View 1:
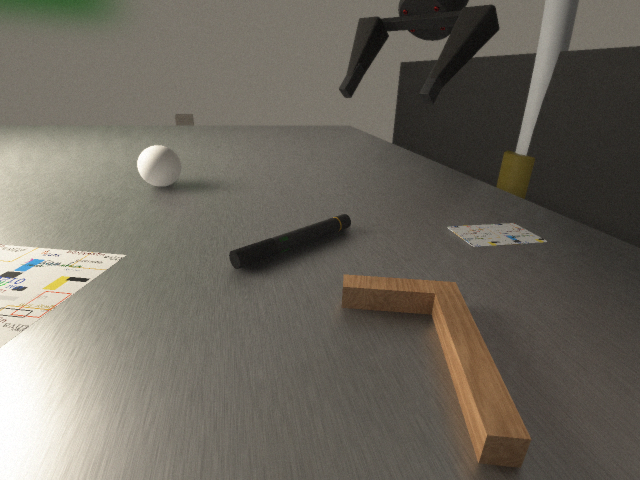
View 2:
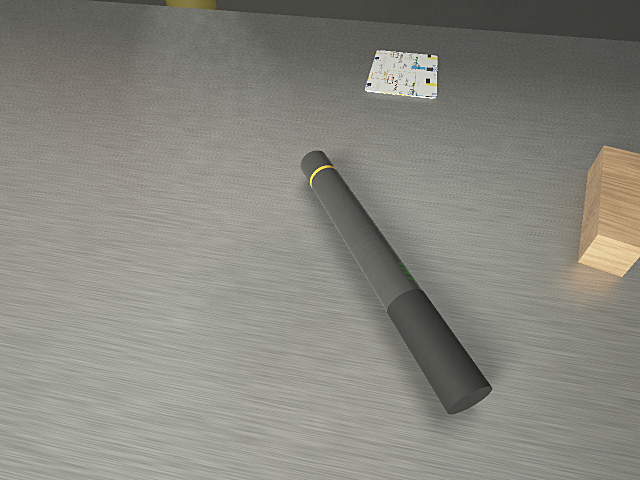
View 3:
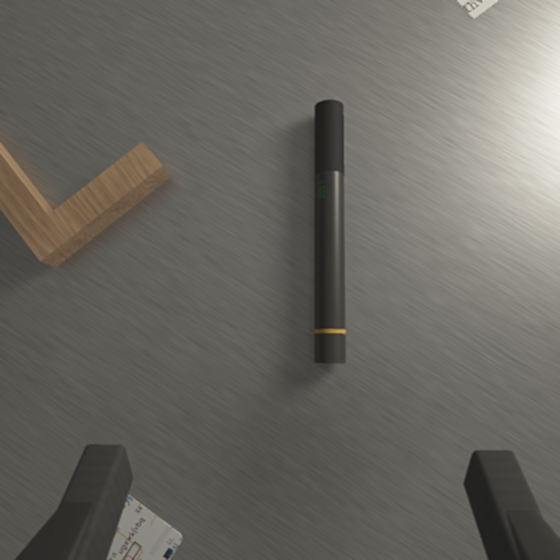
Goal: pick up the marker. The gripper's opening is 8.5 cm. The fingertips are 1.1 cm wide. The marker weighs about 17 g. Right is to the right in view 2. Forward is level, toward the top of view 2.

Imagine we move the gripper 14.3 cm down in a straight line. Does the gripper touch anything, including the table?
Yes.
